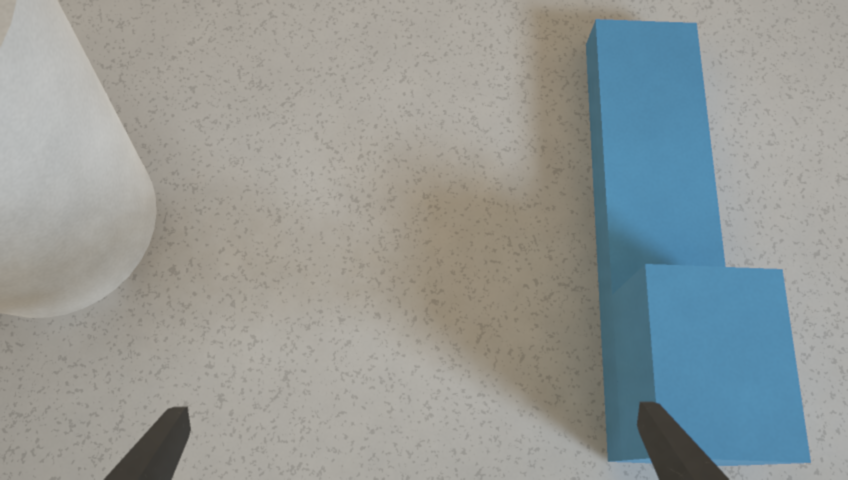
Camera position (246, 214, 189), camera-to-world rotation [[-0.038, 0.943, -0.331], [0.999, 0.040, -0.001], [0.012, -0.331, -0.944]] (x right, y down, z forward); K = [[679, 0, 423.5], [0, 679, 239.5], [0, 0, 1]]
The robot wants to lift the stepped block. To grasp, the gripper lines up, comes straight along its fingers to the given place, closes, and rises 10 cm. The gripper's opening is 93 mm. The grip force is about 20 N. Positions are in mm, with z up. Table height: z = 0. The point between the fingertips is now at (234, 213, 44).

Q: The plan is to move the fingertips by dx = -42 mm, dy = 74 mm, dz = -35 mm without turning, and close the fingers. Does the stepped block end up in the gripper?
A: Yes.
